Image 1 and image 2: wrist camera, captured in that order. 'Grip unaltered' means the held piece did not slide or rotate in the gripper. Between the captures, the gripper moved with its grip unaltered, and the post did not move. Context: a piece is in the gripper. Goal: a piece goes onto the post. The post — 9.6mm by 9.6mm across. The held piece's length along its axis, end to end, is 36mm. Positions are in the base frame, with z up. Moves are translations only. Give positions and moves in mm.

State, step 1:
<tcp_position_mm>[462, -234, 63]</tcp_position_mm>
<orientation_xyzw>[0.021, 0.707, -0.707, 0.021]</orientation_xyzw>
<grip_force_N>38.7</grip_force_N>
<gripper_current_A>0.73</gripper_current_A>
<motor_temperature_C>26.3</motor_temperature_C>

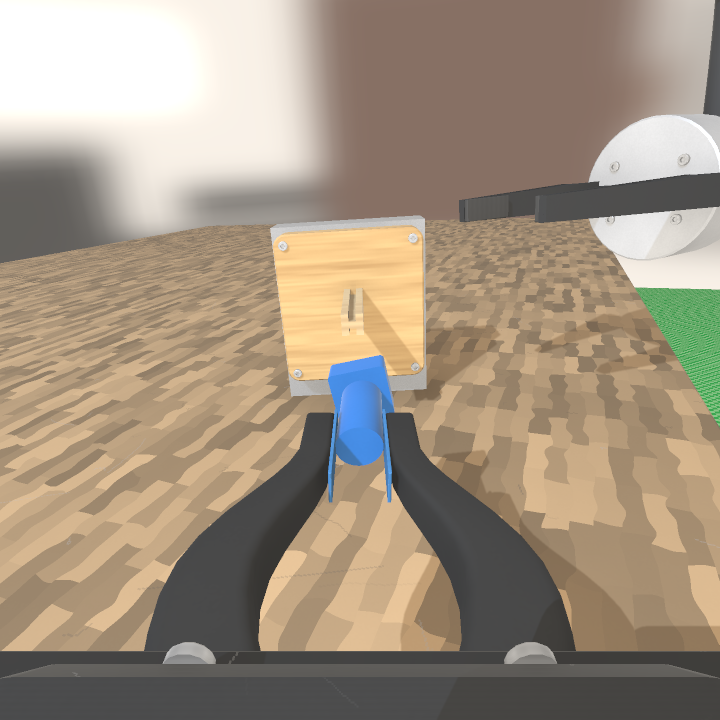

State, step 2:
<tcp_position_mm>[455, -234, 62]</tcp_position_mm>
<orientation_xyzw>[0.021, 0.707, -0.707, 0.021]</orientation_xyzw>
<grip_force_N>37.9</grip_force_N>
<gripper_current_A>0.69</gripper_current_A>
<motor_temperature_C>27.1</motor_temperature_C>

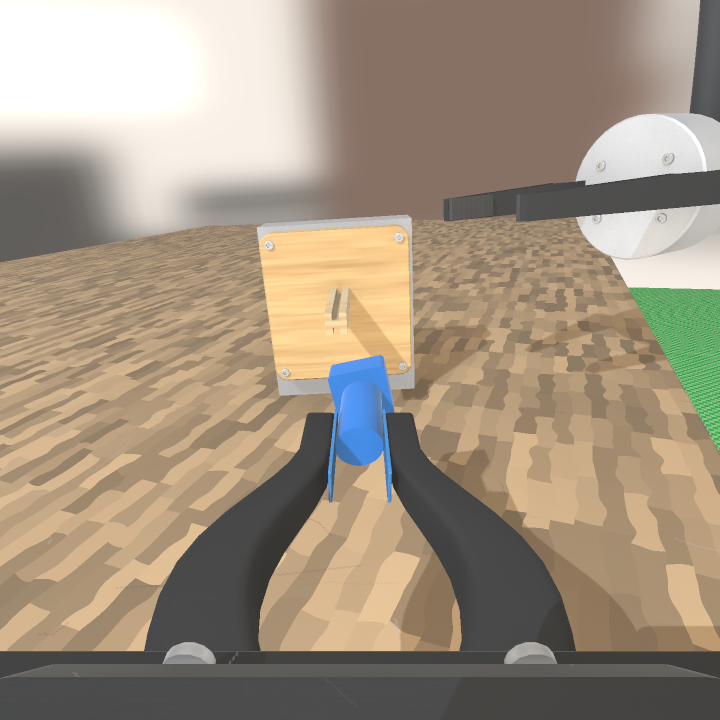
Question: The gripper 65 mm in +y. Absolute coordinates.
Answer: [455, -169, 62]

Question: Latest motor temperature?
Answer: 27.1 C
